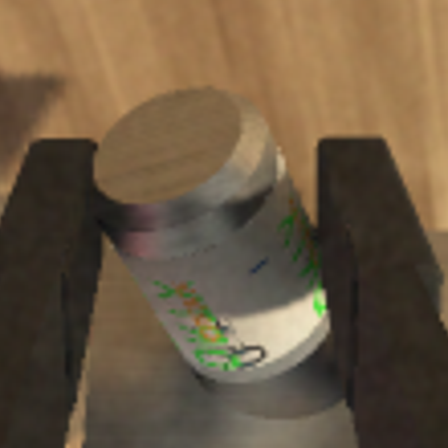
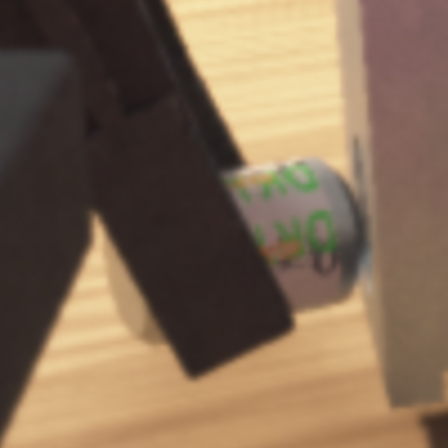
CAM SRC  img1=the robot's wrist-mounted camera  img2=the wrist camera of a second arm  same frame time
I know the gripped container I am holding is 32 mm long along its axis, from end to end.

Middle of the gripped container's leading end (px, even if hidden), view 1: x=261, y=319
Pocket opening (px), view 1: x=278, y=343
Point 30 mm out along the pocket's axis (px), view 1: x=286, y=168
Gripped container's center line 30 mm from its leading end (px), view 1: x=172, y=155
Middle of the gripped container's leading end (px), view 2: x=338, y=227
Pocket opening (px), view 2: x=362, y=214
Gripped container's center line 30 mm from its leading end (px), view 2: x=136, y=270
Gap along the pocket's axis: 3.7 mm
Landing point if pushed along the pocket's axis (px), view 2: x=364, y=224
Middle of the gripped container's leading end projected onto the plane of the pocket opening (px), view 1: x=260, y=338
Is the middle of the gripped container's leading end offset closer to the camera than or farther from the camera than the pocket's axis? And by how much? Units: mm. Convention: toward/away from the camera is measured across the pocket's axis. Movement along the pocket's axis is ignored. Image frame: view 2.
Closer, 1.8 mm
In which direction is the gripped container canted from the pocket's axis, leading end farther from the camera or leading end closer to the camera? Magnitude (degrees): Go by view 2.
Farther, 19.3°
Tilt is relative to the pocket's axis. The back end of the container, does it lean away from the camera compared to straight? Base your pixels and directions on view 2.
No
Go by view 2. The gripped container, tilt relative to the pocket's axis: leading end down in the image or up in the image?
Up
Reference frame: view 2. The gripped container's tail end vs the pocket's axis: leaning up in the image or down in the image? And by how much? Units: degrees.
Down, 5.7°
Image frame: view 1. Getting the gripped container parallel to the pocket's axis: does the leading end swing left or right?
Left
